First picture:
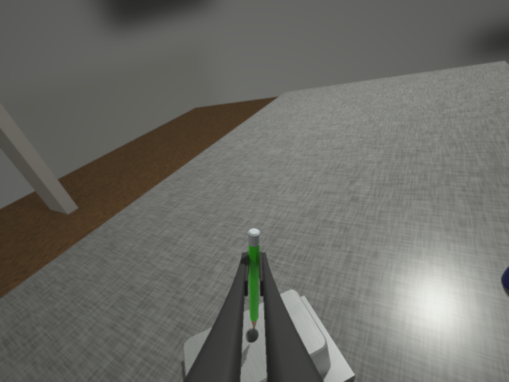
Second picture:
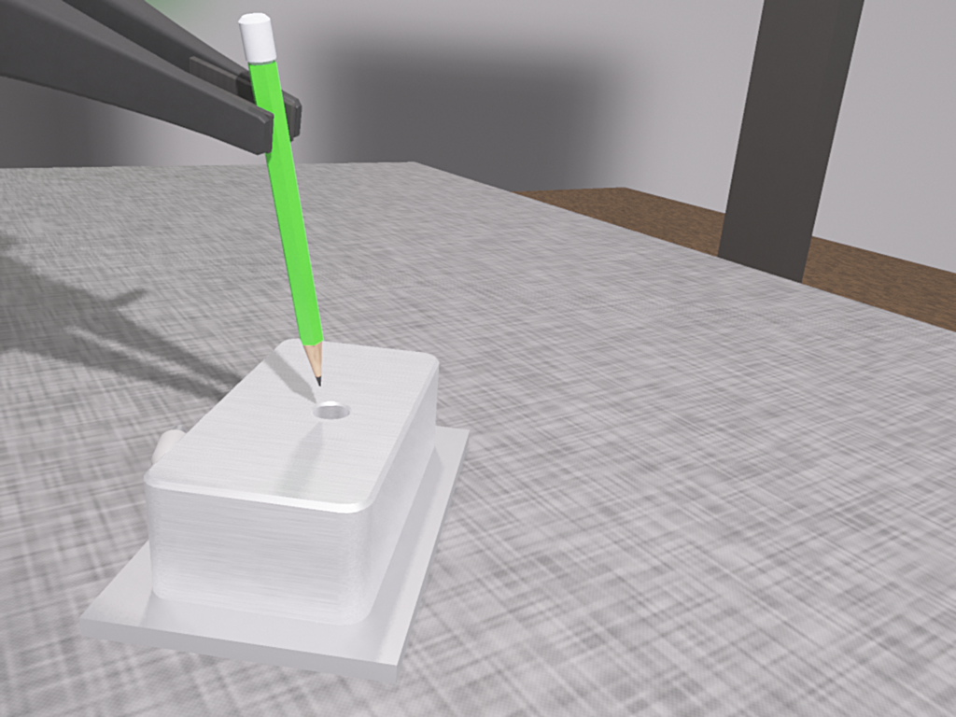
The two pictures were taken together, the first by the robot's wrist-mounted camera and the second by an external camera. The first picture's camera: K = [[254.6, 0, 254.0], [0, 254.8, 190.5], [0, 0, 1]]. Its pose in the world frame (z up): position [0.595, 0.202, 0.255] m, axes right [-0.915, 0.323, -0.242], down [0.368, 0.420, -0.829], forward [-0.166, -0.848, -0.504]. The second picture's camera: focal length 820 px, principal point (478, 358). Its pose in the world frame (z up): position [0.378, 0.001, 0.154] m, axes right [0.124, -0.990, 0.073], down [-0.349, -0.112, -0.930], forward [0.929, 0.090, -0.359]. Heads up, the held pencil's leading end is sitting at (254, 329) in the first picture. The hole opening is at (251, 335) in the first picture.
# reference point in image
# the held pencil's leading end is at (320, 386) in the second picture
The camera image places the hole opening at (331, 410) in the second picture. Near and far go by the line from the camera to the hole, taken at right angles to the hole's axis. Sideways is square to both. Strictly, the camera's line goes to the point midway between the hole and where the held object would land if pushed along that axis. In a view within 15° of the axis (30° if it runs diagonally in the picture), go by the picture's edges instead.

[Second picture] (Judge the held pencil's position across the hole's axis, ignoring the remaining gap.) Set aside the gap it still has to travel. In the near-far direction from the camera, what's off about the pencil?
It's too near the camera.
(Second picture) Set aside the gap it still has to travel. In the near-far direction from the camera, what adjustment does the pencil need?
Move it farther from the camera.
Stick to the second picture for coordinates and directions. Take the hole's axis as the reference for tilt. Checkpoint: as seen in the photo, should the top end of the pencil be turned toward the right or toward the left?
right
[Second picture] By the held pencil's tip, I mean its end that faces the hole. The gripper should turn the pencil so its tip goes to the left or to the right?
So the tip goes to the left.
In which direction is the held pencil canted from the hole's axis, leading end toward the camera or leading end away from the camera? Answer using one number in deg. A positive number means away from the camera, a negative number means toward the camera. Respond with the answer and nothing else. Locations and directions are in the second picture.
11
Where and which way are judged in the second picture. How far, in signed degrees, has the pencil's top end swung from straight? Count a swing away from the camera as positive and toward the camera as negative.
-11°
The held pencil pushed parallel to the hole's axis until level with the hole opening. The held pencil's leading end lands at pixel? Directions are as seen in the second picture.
(319, 414)
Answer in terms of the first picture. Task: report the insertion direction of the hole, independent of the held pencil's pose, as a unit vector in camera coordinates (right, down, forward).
[0.24, 0.83, 0.50]
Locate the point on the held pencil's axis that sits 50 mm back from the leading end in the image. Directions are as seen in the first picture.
(254, 290)
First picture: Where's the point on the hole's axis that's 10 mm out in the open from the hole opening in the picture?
(248, 328)
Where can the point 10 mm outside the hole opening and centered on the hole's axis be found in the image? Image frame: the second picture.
(331, 381)
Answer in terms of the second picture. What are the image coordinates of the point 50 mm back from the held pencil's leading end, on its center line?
(293, 236)
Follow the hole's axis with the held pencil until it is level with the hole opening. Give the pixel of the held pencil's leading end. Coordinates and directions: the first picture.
(256, 335)
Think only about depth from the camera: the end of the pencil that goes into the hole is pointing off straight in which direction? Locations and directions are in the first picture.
Away from the camera
